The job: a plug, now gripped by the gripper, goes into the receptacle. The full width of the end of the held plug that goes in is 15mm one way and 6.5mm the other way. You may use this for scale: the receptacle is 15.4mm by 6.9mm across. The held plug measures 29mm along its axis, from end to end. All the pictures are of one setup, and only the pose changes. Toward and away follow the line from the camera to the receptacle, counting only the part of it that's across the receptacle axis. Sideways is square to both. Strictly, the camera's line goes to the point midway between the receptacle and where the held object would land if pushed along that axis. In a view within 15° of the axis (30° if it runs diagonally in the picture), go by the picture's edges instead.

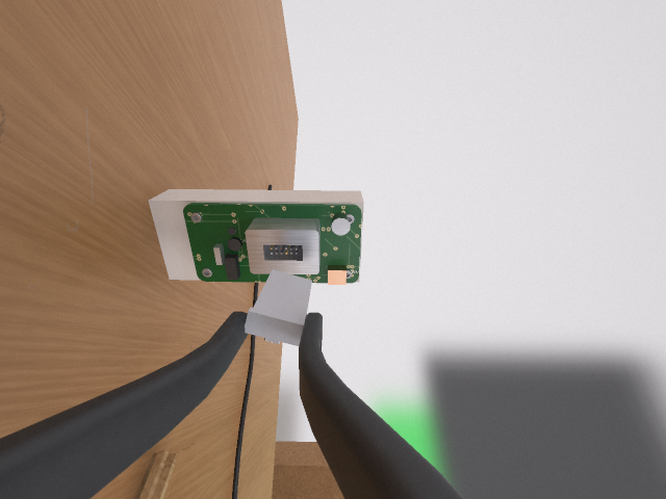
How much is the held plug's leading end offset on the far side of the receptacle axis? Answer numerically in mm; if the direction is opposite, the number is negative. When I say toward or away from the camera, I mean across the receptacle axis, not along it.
4.2
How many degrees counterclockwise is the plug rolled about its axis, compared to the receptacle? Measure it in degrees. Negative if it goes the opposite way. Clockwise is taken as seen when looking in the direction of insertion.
-16
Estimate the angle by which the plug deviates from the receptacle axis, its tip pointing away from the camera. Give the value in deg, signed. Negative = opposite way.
7
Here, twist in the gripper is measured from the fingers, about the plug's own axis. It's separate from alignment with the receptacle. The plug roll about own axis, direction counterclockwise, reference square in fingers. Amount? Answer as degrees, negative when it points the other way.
-16
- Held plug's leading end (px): [290, 282]
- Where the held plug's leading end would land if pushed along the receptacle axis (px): [294, 265]

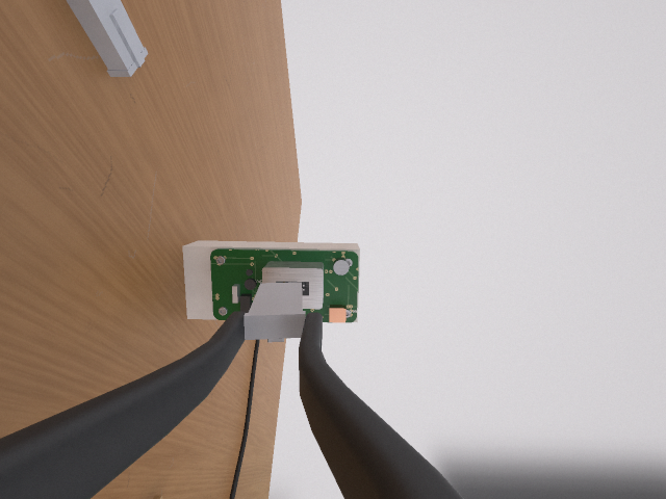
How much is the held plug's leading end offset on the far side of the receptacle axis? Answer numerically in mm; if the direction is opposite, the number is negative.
-7.8
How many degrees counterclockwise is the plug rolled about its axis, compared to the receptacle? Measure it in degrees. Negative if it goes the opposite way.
0
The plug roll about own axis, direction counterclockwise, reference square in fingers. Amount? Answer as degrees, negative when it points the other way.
0
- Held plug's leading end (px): [281, 290]
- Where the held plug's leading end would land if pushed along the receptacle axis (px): [292, 270]

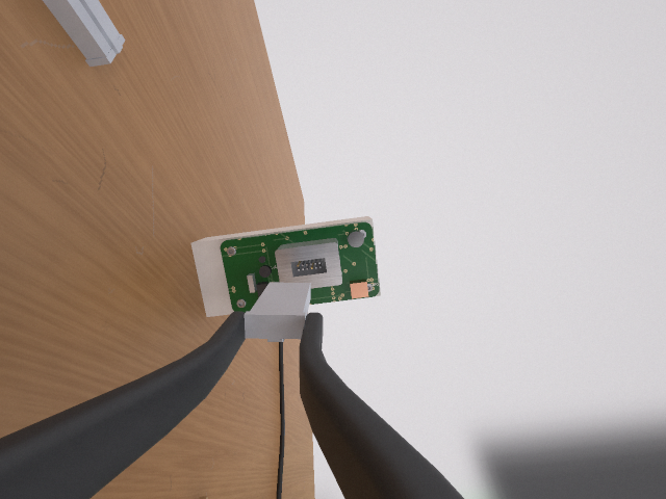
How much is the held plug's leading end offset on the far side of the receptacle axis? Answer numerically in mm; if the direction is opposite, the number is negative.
4.1
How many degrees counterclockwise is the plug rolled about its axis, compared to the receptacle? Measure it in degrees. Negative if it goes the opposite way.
-8
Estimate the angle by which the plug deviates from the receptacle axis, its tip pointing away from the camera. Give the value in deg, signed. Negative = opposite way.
0
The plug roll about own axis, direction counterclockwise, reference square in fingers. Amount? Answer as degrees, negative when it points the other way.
0
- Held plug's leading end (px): [290, 290]
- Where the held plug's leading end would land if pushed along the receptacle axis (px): [298, 272]
